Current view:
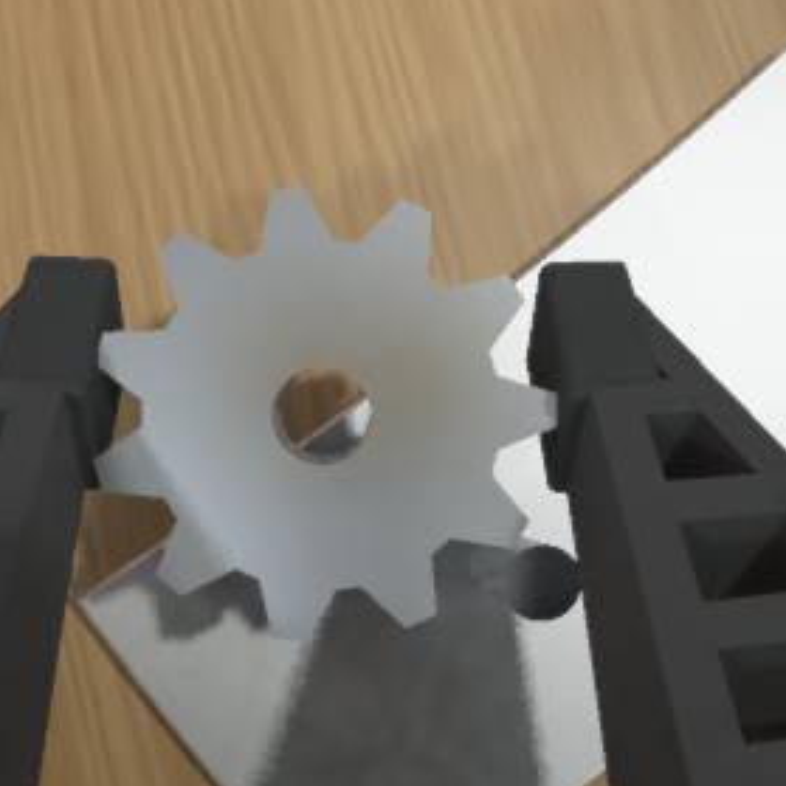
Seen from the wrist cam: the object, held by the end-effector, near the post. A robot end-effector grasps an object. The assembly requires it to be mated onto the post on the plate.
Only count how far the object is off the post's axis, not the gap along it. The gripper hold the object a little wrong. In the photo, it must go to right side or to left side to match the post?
Right side
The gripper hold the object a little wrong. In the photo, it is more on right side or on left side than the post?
Left side
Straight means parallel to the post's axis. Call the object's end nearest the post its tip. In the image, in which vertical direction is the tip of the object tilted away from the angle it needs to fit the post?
Up
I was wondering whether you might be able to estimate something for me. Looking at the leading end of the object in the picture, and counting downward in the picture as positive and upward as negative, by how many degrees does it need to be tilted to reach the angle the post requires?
+5°
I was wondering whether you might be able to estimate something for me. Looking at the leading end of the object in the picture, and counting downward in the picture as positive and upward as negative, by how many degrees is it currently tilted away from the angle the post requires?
-5°
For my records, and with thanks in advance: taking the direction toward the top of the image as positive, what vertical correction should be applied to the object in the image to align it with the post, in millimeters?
-14.8 mm
